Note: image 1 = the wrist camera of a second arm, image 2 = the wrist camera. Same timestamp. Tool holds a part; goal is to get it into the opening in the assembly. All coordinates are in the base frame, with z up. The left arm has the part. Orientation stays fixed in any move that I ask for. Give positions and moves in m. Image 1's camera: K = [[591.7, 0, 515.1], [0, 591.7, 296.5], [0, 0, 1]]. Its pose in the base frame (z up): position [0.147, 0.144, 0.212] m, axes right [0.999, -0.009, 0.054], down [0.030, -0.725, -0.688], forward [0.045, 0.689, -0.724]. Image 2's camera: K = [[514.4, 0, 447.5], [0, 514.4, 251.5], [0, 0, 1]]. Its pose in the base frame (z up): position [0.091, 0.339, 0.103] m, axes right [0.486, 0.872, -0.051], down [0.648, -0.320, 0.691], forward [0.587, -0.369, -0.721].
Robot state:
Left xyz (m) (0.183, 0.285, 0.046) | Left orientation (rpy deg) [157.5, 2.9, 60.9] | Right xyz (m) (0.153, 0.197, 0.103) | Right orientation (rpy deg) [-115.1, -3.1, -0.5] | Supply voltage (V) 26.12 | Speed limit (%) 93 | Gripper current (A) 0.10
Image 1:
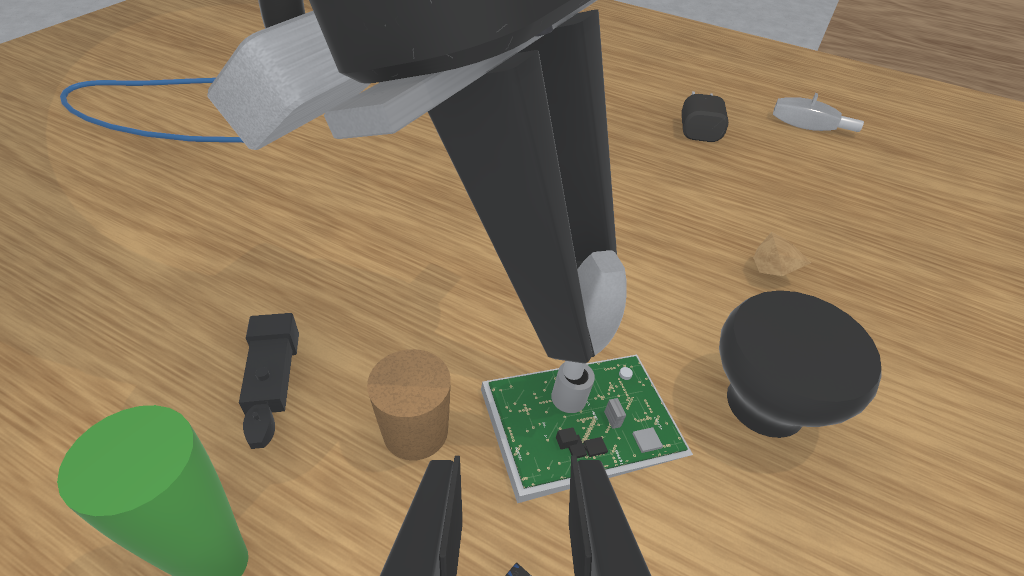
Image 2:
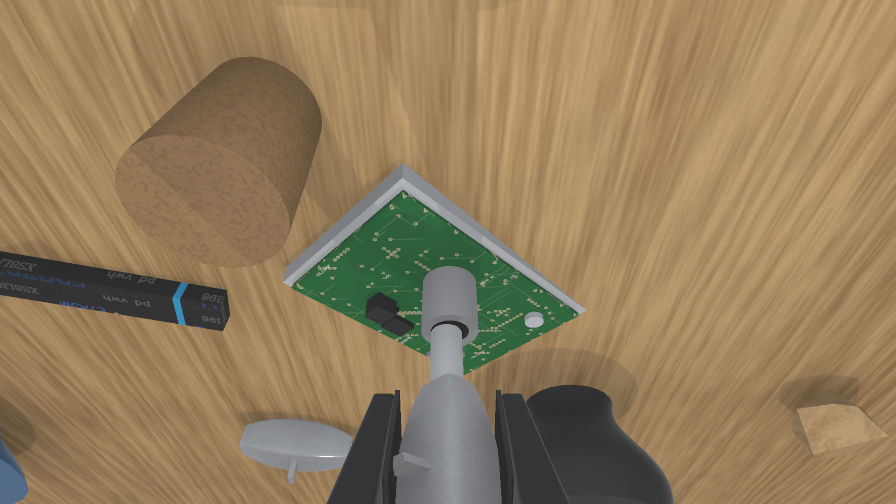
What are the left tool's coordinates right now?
(0.183, 0.285, 0.046)

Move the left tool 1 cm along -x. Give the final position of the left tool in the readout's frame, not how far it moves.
(0.173, 0.285, 0.046)

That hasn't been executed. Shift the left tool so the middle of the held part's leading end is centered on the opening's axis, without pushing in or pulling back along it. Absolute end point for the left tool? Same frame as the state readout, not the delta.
(0.185, 0.285, 0.046)
